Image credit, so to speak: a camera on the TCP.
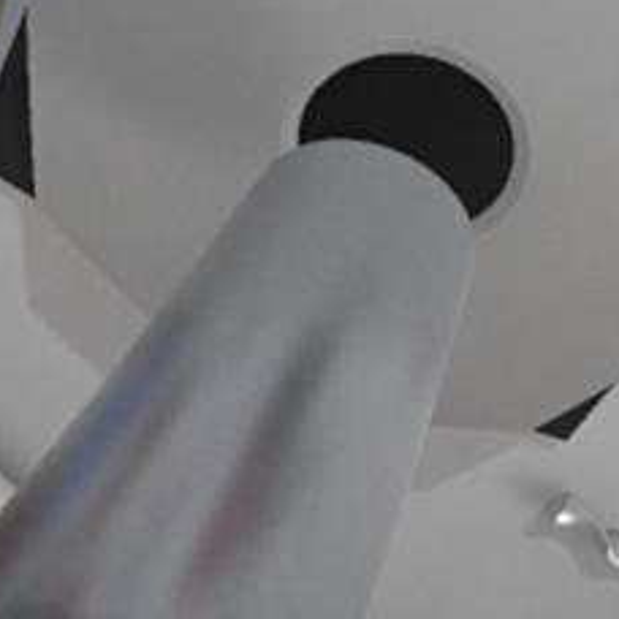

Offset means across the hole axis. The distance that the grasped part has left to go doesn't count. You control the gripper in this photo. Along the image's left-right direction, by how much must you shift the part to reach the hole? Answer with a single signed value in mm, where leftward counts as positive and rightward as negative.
-3 mm
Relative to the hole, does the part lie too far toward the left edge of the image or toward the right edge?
It lies too far toward the left edge.
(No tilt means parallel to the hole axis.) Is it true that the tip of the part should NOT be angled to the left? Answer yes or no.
no
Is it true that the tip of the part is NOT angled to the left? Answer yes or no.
yes
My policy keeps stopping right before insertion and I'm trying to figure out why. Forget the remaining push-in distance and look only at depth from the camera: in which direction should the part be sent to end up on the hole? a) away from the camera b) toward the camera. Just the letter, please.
b
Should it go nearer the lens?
Yes
